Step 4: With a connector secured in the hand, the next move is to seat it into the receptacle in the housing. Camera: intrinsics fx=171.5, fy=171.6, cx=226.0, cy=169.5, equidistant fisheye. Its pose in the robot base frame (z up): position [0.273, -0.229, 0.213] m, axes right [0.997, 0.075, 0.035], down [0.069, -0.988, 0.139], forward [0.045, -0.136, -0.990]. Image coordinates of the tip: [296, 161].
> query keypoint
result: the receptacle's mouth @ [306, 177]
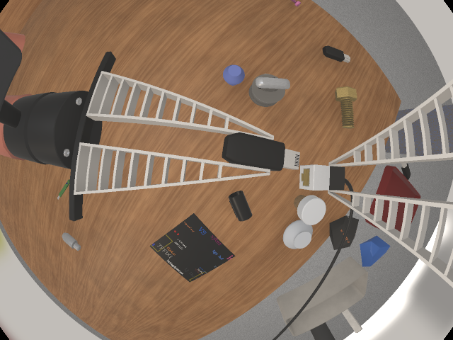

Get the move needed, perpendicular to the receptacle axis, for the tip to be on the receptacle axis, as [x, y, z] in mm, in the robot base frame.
[0.2, -10.7, 1.3]
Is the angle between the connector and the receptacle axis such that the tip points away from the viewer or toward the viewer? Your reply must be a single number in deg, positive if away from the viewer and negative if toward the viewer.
4
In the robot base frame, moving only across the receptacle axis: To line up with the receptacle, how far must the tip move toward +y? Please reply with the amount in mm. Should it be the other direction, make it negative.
-10.7
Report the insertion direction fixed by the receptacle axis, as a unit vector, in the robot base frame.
[0.99, 0.00, -0.16]
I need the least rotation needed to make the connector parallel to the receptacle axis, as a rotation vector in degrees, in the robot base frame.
[1, -3, 6]
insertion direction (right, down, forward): [0.98, 0.05, 0.21]
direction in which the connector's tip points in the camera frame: [0.95, 0.14, 0.27]
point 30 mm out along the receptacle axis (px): [269, 176]
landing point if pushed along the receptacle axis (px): [307, 162]
